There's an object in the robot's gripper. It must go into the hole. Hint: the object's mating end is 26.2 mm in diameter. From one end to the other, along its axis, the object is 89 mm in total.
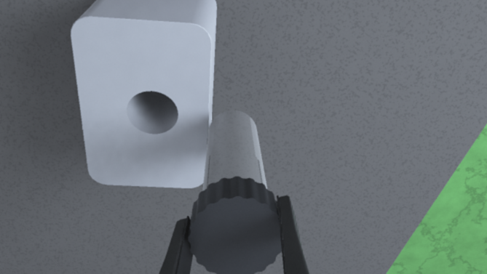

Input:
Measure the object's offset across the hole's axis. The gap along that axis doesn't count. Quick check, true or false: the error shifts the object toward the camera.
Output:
False

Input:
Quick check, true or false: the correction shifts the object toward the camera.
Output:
True

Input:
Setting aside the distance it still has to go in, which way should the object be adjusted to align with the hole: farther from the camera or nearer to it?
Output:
Nearer

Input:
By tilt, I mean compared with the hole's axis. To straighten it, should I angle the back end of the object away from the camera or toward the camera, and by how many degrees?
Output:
Away from the camera, 12 degrees

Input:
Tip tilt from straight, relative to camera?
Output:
12° away from the camera.

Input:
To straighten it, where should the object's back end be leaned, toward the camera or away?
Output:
It should be leaned away from the camera.

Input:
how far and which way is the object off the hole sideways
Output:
44.0 mm right

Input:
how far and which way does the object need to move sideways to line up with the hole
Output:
44.0 mm left
